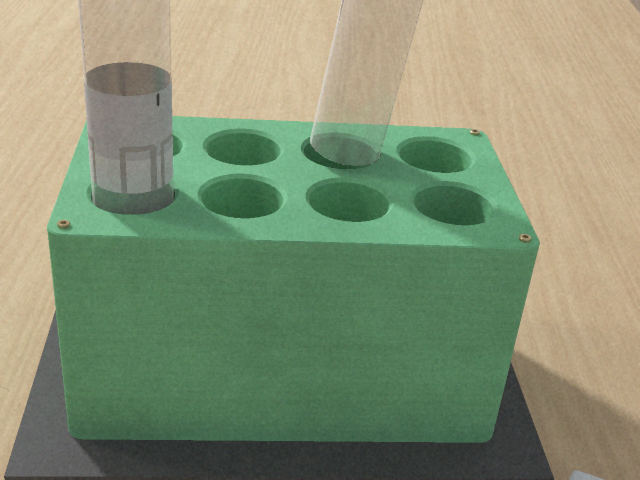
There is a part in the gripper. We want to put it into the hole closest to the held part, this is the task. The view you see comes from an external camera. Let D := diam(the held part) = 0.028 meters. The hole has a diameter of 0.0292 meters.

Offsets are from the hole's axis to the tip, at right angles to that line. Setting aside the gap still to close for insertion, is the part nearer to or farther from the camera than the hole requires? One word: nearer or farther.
nearer
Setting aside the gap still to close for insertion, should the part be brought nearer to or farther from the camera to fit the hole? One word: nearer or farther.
farther
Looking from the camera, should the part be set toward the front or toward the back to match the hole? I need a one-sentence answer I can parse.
It should be set toward the back.
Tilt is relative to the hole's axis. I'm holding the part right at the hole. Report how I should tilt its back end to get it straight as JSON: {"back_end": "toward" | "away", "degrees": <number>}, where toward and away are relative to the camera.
{"back_end": "away", "degrees": 2}
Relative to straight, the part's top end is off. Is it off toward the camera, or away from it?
toward
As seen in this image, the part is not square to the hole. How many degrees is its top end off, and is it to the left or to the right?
8 degrees, to the right
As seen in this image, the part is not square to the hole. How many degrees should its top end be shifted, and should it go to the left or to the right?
8 degrees, to the left
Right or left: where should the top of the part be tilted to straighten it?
left
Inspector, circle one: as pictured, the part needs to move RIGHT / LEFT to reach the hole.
Left
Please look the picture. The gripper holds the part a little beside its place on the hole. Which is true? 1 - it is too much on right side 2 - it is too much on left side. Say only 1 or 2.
1
